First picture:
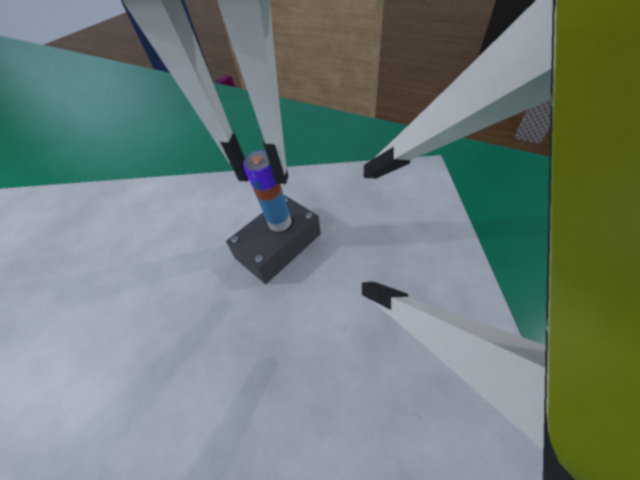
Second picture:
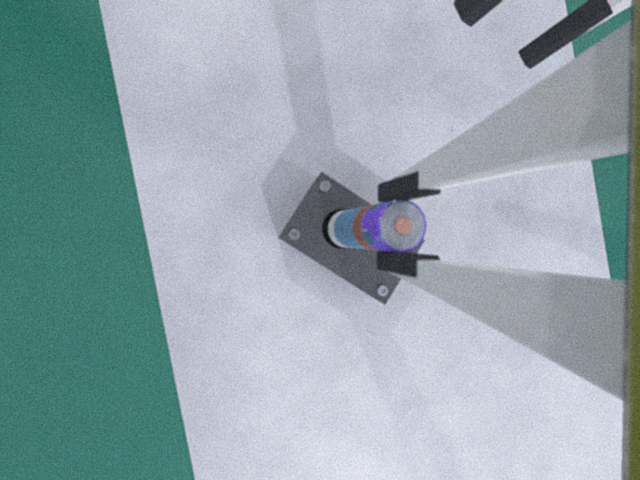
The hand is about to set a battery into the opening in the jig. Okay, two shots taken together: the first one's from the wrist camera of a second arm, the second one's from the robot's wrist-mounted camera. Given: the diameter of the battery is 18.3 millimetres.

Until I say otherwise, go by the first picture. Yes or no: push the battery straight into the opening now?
No. Tilt the battery's rear end 3° to the right and 6° further from the camera, pivoting on its tip. Move the battery 1 mm to the right and 2 mm further from the camera. Then push it straight in.
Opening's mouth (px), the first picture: (281, 222)
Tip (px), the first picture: (280, 222)
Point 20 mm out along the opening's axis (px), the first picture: (276, 204)
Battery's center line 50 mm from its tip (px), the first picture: (263, 178)
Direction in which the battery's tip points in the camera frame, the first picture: [0.10, 0.52, 0.85]
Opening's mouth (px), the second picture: (341, 228)
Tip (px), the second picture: (345, 228)
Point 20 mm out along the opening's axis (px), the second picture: (349, 227)
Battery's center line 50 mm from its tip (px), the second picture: (385, 226)
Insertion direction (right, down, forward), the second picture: [-0.13, -0.01, 0.99]
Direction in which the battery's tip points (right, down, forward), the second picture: [-0.24, -0.01, 0.97]
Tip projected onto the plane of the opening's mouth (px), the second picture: (344, 228)
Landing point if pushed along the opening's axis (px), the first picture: (280, 224)
